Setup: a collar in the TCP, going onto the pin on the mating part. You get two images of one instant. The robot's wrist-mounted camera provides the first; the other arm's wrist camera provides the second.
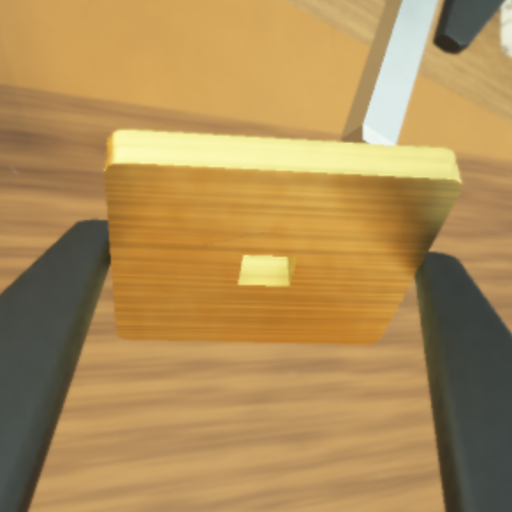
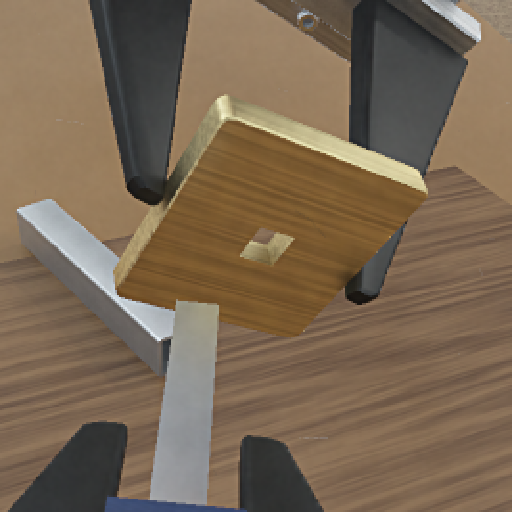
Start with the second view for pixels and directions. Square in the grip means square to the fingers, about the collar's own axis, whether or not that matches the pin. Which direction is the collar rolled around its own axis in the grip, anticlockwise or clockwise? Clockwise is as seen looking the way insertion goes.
clockwise
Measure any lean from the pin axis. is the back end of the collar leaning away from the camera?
no
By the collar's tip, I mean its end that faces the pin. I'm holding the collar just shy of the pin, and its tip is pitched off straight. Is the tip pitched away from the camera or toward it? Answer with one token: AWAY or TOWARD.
AWAY
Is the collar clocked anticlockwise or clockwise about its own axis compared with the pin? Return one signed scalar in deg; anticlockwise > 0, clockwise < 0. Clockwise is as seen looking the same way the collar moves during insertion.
23
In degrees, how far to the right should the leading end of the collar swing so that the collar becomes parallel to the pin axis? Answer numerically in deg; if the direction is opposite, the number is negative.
-11
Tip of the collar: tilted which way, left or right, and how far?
11° to the right
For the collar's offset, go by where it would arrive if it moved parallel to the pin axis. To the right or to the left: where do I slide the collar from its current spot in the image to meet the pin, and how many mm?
To the left, 10.9 mm
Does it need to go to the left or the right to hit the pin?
left
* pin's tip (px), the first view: (365, 149)
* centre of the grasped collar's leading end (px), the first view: (265, 240)
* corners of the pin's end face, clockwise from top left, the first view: (349, 147), (362, 139), (381, 150), (367, 158)
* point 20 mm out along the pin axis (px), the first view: (330, 262)
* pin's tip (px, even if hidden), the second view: (196, 315)
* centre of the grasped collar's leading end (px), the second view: (266, 247)
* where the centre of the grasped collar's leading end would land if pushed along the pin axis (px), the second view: (268, 316)
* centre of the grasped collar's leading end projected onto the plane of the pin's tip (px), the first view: (312, 109)
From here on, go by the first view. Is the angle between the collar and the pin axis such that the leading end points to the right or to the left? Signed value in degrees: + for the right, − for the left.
-19
